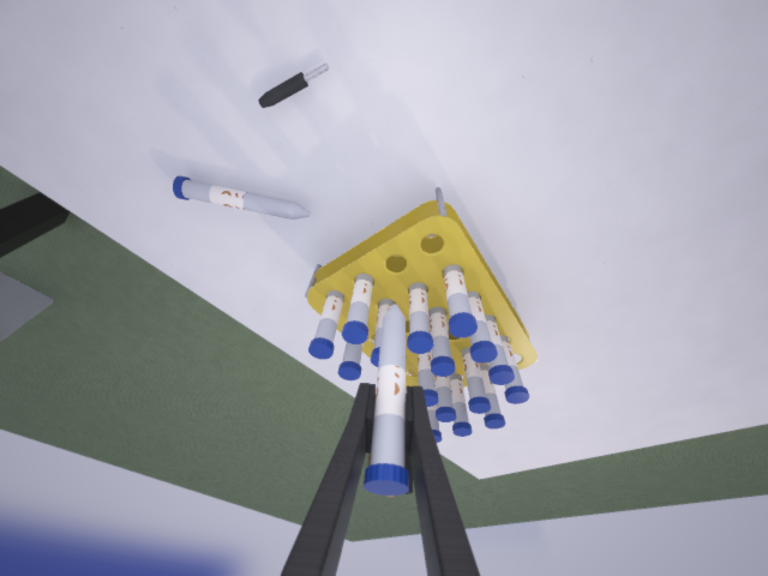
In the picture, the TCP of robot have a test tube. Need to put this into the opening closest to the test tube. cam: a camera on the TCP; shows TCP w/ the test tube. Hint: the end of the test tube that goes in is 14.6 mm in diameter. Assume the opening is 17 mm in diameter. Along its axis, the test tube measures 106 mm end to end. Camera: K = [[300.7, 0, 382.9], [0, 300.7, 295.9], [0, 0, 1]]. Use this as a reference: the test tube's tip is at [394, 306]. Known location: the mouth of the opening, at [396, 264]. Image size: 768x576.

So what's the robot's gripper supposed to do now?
It's lined up and straight, so push it straight in.

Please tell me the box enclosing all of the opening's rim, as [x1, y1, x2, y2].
[385, 255, 407, 273]

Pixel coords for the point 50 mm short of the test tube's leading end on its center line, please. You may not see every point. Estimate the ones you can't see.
[391, 369]

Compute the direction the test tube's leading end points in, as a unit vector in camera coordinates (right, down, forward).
[0.06, -0.65, 0.75]

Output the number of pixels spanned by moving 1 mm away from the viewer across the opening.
1.1

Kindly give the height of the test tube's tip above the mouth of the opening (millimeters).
48 mm

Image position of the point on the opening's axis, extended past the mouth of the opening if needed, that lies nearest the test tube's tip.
[394, 306]

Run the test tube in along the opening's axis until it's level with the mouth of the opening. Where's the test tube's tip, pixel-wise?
[396, 264]
